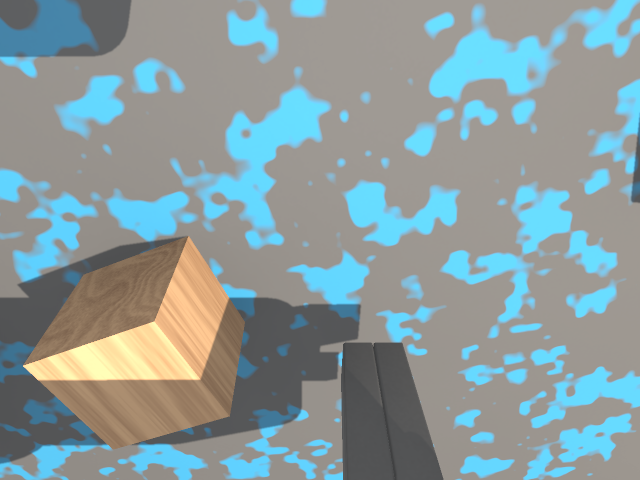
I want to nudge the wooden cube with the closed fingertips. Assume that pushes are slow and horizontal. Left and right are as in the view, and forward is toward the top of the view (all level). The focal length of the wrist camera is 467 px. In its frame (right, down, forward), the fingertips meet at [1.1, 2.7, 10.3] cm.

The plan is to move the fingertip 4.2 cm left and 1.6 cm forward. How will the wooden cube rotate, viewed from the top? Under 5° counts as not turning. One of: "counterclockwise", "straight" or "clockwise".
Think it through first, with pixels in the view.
The push goes from [371, 361] to [169, 309].
In the view, it goes mostly left.
The center of mass is at [151, 340].
The push's line passes above the center of mass.
Pushing left, above the center of mass, turns it counterclockwise.
Answer: counterclockwise
